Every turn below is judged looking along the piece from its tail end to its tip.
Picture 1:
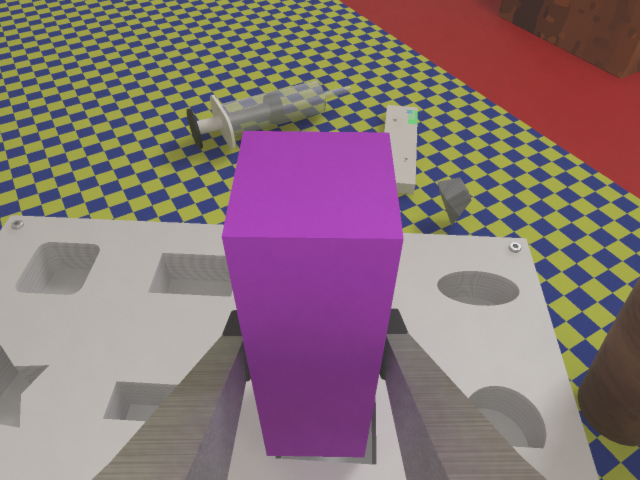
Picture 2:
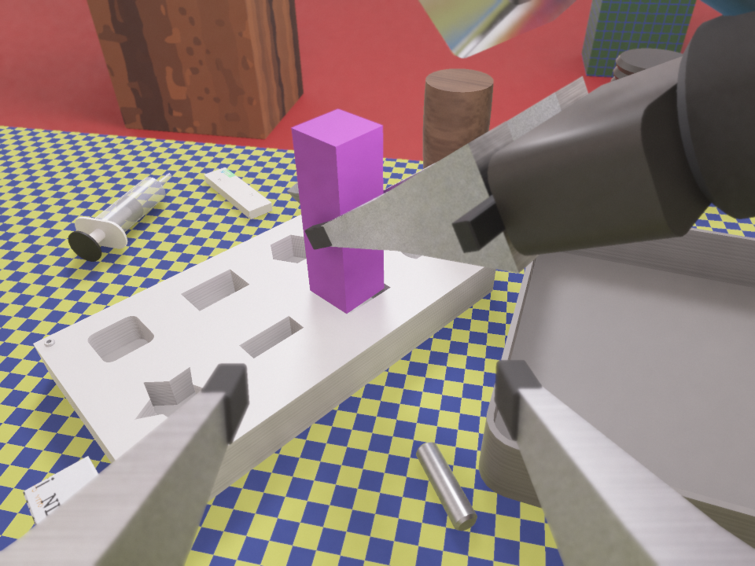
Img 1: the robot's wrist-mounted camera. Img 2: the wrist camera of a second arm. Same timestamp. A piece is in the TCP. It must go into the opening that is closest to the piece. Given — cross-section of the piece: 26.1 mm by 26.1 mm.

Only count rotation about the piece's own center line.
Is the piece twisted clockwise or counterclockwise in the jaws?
clockwise
